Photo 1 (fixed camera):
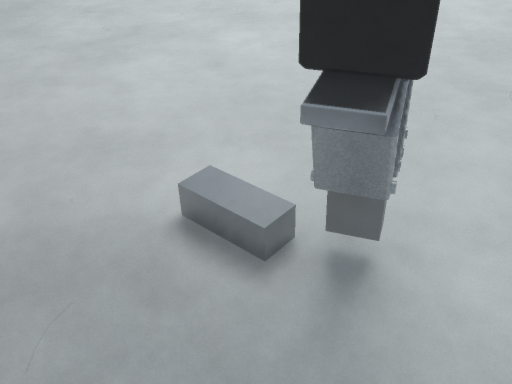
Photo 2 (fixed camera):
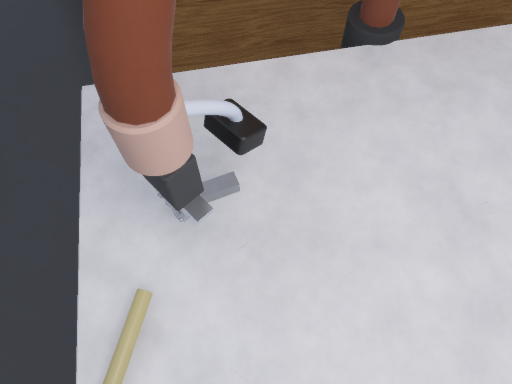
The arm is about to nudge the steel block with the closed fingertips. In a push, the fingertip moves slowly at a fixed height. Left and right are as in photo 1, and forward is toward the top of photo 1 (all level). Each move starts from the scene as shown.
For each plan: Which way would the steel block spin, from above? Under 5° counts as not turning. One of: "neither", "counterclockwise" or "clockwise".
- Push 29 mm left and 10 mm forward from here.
neither
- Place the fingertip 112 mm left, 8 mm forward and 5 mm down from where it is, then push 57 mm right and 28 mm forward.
clockwise
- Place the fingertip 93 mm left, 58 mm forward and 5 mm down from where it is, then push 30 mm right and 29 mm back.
neither
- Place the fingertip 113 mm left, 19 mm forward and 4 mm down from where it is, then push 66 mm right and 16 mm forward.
clockwise
